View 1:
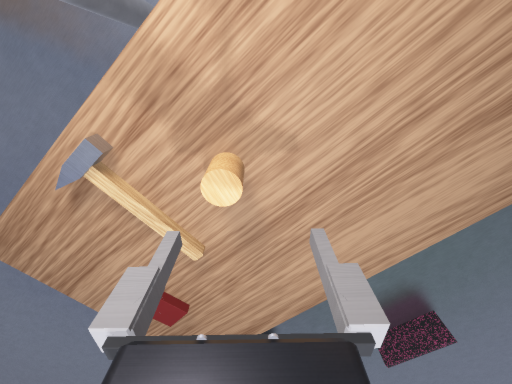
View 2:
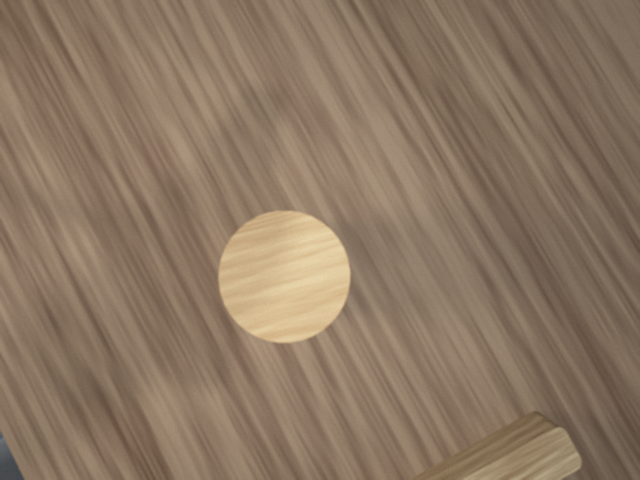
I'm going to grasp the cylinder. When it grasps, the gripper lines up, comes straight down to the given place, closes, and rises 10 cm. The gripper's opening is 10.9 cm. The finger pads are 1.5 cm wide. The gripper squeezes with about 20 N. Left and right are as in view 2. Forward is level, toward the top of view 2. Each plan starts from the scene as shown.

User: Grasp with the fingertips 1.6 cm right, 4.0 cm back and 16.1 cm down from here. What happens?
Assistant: It's held firmly, and lifts cleanly.

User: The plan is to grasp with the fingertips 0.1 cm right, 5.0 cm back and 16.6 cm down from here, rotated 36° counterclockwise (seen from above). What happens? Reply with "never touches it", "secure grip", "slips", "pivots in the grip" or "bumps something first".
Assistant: secure grip

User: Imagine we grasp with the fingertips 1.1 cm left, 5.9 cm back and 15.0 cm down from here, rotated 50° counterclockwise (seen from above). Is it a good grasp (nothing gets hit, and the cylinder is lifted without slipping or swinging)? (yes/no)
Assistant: no

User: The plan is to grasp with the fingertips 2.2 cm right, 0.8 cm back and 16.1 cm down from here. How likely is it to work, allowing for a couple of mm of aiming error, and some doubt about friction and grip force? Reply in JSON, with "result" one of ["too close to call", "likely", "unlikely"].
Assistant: {"result": "unlikely"}

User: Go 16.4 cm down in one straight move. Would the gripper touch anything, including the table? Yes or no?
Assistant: Yes

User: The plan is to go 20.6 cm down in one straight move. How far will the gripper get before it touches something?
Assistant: About 13.4 cm

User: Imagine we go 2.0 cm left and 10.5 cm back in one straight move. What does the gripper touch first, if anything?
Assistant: Nothing

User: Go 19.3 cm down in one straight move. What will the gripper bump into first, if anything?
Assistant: The cylinder

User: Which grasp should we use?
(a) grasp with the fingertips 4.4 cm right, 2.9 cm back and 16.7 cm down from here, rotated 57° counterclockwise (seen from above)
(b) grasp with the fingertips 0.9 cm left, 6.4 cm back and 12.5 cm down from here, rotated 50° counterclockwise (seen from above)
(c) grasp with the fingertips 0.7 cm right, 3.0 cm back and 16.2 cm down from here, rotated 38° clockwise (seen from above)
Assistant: (c)

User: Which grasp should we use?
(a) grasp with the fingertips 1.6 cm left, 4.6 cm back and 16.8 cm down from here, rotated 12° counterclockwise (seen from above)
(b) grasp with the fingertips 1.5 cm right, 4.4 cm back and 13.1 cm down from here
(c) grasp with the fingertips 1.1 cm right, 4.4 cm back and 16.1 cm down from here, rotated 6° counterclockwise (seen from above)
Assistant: (c)

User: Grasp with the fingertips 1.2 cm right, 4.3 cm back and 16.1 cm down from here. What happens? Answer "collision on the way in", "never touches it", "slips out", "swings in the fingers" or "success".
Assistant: success

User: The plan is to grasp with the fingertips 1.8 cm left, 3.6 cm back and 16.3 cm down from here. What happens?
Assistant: It slips out as the fingers close.
